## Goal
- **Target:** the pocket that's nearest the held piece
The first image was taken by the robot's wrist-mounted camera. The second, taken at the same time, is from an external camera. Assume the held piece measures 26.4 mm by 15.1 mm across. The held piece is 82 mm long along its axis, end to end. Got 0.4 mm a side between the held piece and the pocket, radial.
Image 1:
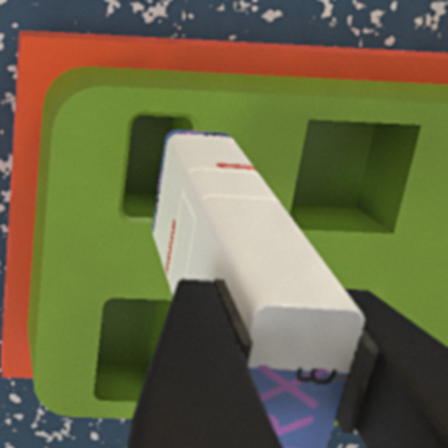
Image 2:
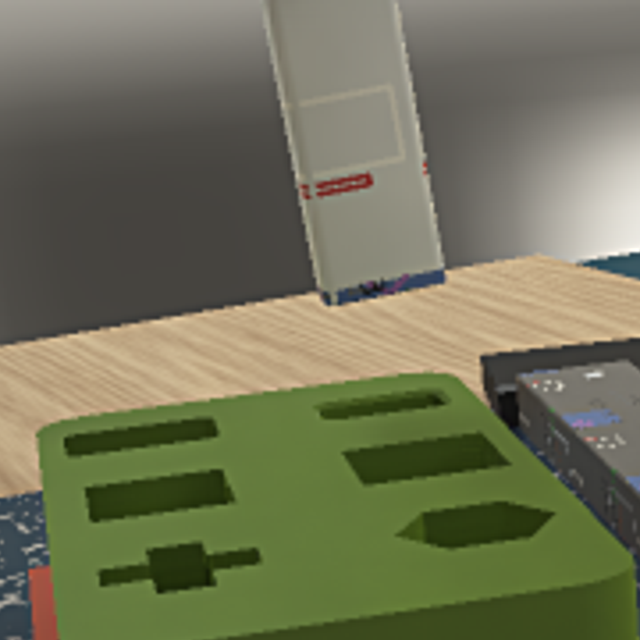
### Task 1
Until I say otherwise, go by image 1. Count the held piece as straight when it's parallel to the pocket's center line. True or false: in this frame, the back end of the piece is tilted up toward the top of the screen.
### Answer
False
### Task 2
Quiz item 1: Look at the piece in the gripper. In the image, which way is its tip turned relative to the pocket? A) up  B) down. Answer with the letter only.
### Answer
A
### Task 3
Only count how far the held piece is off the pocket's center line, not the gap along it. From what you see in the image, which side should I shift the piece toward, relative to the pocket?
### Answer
The left
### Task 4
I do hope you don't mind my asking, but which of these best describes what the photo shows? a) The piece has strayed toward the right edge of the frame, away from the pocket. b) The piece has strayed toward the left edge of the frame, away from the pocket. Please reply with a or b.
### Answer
a
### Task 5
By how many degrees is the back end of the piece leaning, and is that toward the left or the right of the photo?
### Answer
3°, toward the left.
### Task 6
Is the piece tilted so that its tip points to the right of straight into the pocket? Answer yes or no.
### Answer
yes
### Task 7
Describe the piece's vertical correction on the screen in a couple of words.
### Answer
Move it down
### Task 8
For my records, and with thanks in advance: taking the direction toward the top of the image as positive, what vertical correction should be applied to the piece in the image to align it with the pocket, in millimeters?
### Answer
-2 mm
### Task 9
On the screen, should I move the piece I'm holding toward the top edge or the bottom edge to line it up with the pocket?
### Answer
bottom
